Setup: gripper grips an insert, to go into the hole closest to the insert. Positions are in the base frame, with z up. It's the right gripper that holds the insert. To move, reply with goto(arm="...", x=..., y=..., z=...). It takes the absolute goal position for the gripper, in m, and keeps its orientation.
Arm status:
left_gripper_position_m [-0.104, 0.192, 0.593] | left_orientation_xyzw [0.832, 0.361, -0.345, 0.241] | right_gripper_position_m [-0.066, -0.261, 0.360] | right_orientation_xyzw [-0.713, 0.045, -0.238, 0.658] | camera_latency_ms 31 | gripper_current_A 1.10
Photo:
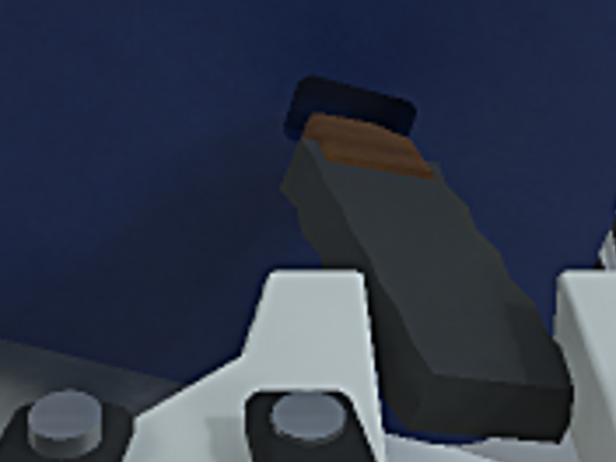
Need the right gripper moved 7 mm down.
goto(arm="right", x=-0.066, y=-0.261, z=0.353)
